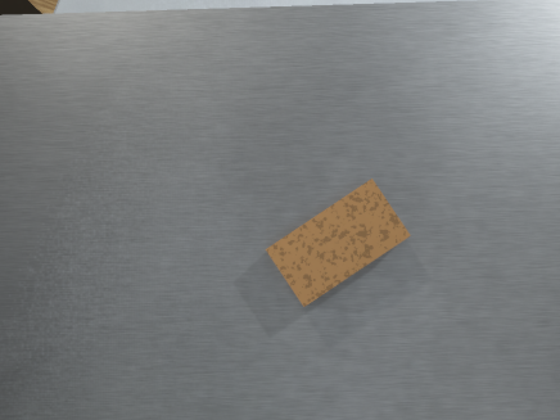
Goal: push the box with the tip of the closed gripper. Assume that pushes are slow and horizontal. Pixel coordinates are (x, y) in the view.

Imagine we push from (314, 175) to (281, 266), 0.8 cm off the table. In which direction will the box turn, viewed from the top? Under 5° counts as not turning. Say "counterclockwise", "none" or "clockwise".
counterclockwise
